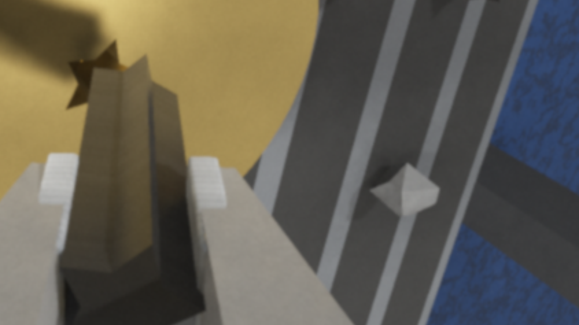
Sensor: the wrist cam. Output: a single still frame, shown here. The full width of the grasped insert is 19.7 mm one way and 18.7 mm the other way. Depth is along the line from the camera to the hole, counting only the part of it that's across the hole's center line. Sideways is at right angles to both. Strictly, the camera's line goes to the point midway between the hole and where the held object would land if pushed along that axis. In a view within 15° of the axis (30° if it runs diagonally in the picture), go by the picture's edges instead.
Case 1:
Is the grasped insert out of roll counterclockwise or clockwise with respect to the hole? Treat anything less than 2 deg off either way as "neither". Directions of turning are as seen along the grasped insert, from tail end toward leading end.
counterclockwise

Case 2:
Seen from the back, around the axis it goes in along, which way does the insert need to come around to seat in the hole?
Clockwise

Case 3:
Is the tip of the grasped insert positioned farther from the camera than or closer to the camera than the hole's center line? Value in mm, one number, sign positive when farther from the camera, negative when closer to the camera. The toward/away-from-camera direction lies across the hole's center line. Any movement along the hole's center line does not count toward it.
-0.5

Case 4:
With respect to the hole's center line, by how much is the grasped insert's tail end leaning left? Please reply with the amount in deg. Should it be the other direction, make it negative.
21

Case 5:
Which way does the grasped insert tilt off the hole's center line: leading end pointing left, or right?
right

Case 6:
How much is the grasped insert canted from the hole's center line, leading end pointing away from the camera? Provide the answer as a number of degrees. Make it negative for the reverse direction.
21

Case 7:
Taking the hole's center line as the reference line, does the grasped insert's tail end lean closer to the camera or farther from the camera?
closer
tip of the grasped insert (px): [131, 93]
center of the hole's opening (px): [100, 79]
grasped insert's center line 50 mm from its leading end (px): [125, 283]
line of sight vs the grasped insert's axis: 29 deg
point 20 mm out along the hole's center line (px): [140, 126]
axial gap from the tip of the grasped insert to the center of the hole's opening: 11.3 mm
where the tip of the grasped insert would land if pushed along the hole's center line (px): [109, 69]
